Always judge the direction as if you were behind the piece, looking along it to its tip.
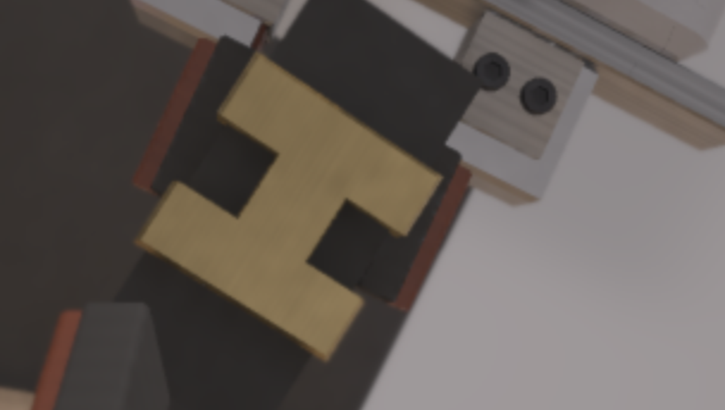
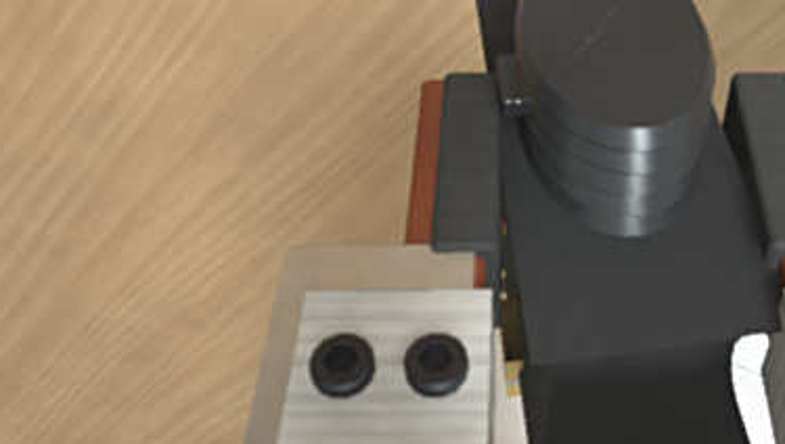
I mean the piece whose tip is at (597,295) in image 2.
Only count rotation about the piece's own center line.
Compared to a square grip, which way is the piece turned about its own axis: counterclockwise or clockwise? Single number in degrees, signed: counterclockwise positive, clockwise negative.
8

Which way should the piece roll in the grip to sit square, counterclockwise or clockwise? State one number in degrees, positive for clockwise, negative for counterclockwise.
8
